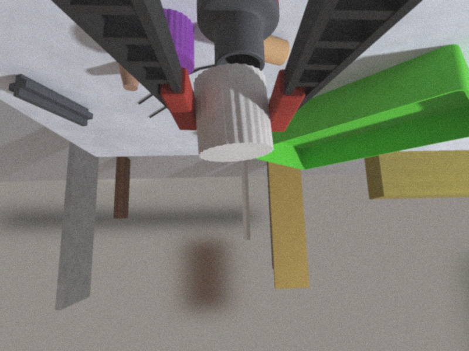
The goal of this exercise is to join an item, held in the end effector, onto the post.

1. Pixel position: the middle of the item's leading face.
(229, 83)
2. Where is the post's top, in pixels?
(239, 66)
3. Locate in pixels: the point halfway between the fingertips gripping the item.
(232, 120)
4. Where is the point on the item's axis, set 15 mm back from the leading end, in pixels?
(233, 121)
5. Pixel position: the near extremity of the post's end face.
(239, 51)
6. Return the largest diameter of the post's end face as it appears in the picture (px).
48
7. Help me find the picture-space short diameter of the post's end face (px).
27
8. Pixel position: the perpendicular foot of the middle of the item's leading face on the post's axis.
(240, 91)
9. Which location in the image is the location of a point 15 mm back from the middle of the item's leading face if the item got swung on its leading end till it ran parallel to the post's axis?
(230, 121)
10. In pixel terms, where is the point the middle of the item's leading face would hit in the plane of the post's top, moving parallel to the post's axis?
(228, 57)
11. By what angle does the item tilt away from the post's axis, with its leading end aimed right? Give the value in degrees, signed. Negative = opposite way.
-3
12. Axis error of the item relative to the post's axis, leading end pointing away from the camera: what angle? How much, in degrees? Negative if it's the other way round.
-2
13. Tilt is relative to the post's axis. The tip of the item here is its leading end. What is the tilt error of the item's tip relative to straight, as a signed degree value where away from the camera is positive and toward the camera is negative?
-2°
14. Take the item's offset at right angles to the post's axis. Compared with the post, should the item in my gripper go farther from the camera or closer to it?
It should go farther from the camera.
